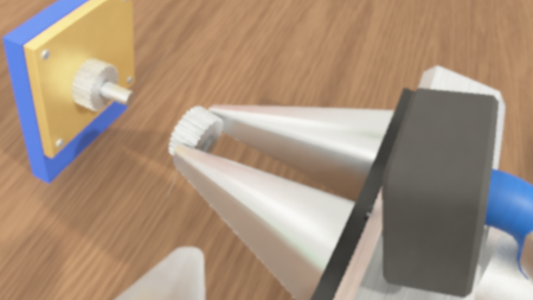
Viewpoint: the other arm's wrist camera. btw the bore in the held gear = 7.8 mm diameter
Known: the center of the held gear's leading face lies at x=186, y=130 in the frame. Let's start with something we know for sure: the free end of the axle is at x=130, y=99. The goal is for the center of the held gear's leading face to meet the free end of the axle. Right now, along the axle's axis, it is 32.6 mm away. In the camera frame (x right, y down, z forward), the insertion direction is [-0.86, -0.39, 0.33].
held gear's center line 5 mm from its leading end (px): x=196, y=136
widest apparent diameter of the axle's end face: 15 px
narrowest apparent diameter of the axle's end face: 7 px
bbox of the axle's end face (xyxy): [126, 91, 134, 106]
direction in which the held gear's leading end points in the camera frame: [-0.79, -0.51, 0.34]
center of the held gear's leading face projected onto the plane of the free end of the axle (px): x=116, y=100
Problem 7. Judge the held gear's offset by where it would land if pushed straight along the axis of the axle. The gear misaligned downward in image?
Yes
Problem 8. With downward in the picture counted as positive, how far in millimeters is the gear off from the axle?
+2.8 mm
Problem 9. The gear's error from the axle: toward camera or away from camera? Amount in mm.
Toward camera, 10.5 mm.
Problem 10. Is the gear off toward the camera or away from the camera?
toward the camera
